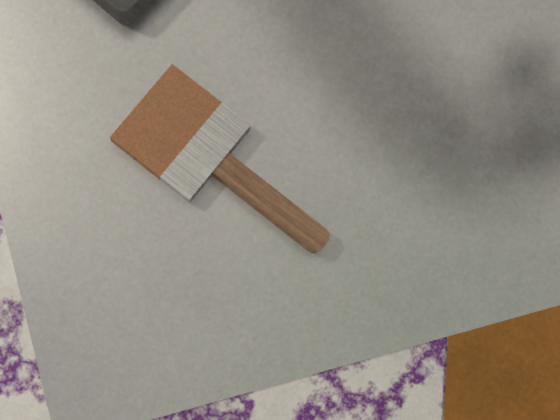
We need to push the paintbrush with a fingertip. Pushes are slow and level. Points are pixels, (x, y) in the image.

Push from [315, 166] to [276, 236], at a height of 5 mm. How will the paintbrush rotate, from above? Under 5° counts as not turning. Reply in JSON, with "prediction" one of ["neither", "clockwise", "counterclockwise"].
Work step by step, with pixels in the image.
In the image, it goes mostly down.
The center of mass is at [209, 155].
The push's line passes right of the center of mass.
Pushing down, right of the center of mass, turns it clockwise.
Answer: {"prediction": "clockwise"}
